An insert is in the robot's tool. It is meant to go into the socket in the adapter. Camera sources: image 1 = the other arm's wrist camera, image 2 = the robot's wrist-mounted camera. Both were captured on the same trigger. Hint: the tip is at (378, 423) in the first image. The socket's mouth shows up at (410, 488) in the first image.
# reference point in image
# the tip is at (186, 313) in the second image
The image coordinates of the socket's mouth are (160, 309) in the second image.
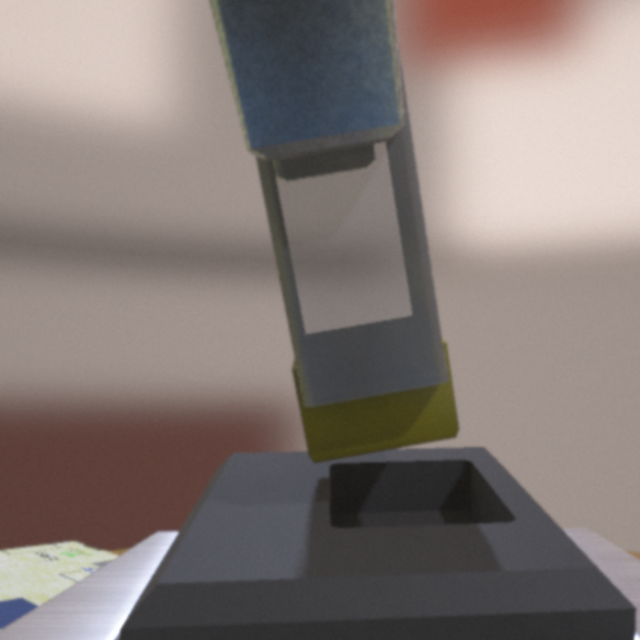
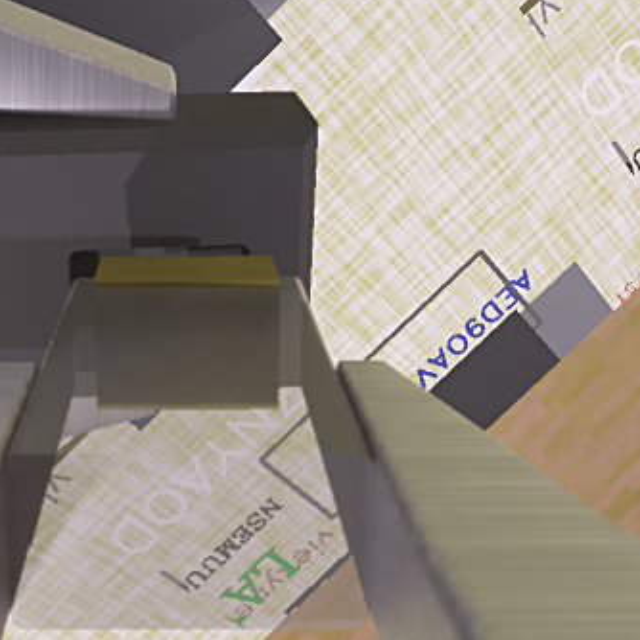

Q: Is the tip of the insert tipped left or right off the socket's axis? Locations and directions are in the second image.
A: Right
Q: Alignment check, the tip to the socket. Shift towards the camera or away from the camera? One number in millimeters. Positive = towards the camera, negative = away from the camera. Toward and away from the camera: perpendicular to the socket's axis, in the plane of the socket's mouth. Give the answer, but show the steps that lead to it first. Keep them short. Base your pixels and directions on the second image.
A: The second image: tip at (186, 313), socket at (160, 309)
The first image: tip at (378, 423), socket at (410, 488)
Let g be the gap along the axis, d the offset away from the second image's camera, and s the offset to the right in the second image
s ≈ 3.0 mm
In the second image it looks 0.8 mm out along the axis: 0.5 g + 0.86 d - 0.02 s = 0.8
In the first image it looks 6.7 mm out along the axis: 0.96 g + 0.07 d + 0.29 s = 6.7
Solving: g = 6.3 mm, d = -2.6 mm
Answer: -2.6
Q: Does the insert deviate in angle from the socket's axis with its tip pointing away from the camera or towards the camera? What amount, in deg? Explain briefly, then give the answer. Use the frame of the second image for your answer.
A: Tip at (186, 313)
30 mm back along its center line: (188, 454)
If it were straight, that would be at (219, 505)
The difference has a component of 51.3 px towards the camera
At about 10.27 px/mm, that's 51.3 / 10.27 = 5.0 mm
Its tail end leans asin(5.0 / 30) = 10° that way, so its tip points away from the camera
Answer: 10° away
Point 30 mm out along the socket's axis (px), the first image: (408, 187)
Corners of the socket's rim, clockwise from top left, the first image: (329, 463), (469, 459), (519, 522), (328, 528)
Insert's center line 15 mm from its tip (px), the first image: (353, 281)
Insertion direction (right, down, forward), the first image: [0.01, 0.99, 0.11]
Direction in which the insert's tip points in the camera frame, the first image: [0.16, 0.97, 0.20]
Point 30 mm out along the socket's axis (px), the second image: (180, 483)
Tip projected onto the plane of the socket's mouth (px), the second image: (182, 286)
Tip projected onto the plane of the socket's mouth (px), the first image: (378, 481)
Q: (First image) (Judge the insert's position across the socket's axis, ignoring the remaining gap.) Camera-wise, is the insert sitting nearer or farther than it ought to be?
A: farther
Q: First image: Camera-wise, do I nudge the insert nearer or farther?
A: nearer
